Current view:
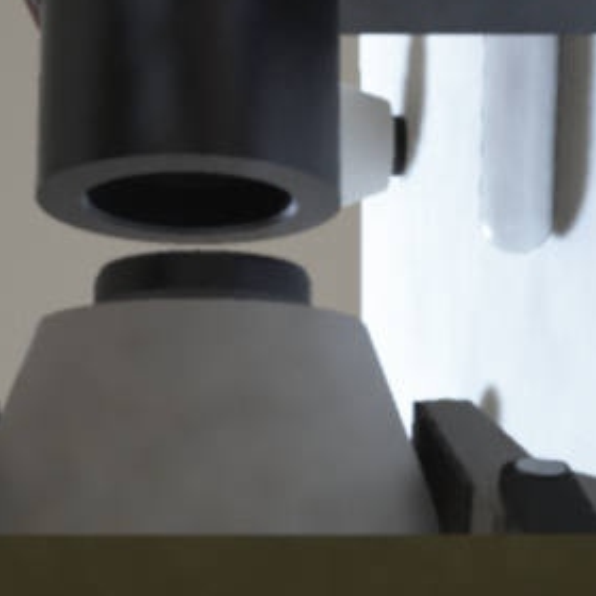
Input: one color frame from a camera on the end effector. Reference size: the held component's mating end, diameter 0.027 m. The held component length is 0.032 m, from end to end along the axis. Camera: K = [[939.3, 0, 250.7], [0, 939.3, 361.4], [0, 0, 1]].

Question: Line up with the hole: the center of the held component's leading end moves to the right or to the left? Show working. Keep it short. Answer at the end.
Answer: Leading end at (204, 274), hole at (190, 206)
Gap along the axis ≈ 11.5 mm
Pushed straight in, it lands at (204, 185)
Its miss has a component of 14.1 px to the right
Scale that way ≈ 7.62 px/mm
Offset = 14.1 / 7.62 = 1.9 mm
So: Left

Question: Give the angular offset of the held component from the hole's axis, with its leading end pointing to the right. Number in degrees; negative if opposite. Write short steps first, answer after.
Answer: Leading end at (204, 274)
30 mm back along its center line: (202, 517)
If it were straight, that would be at (202, 517)
The difference has a component of 0.0 px to the left
At about 8.28 px/mm, that's 0.0 / 8.28 = 0.0 mm
Its tail end leans asin(0.0 / 30) = 0° that way
So: 0

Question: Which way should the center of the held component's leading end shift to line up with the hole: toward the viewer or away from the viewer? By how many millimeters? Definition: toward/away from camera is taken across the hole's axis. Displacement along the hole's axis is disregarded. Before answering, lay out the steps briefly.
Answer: Leading end at (204, 274), hole at (190, 206)
Gap along the axis ≈ 11.5 mm
Pushed straight in, it lands at (204, 185)
Its miss has a component of 21.2 px toward the viewer
Scale that way ≈ 2.29 px/mm
Offset = 21.2 / 2.29 = 9.3 mm
So: Away, 9.3 mm
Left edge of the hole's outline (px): (87, 205)
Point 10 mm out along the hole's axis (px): (189, 278)
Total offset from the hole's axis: 9.4 mm
